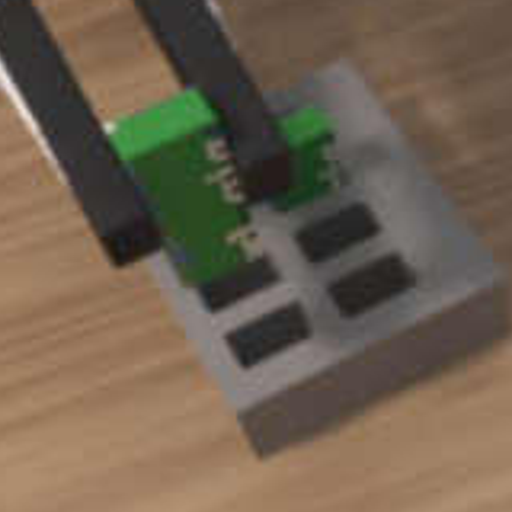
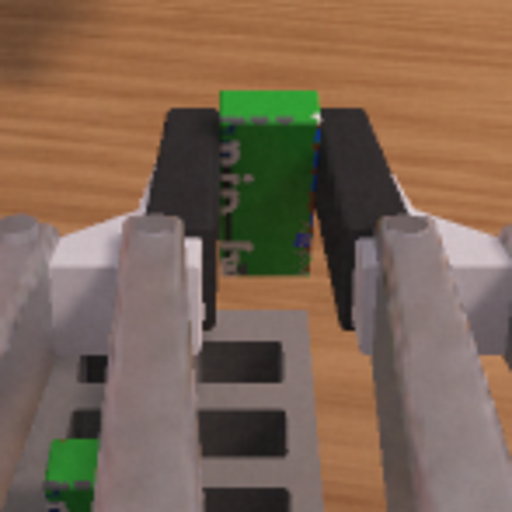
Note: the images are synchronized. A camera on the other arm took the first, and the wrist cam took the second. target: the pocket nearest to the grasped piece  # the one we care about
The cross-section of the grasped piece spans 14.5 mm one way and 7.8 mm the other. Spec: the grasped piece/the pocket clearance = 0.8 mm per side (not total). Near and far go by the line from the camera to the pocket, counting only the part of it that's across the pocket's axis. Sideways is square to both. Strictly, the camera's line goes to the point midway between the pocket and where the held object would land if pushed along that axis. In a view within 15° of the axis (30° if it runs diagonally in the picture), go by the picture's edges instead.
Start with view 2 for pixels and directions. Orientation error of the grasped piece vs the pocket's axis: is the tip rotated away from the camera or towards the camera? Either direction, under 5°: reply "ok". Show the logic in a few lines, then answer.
If it were straight, the grasped piece would be seen about 43° from end-on
It's seen about 44° from end-on
Its back end leans 44 - 43 = 1° away from the camera, so its tip points towards the camera
Final answer: ok
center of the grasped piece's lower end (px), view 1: (216,256)
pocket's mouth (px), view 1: (271,333)
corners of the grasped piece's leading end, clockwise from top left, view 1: (167,259), (245,222), (265,254), (186,292)
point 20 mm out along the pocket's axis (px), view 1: (245,267)
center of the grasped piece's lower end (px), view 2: (264,260)
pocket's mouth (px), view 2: (239,361)
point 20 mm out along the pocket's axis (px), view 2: (240,287)
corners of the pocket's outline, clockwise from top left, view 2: (196,340), (282,340), (284,383), (194,383)
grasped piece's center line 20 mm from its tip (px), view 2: (267,167)
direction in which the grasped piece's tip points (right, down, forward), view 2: [0.00, 0.81, 0.59]
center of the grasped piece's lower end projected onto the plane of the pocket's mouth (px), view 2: (261,360)
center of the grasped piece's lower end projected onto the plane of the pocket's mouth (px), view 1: (252,344)
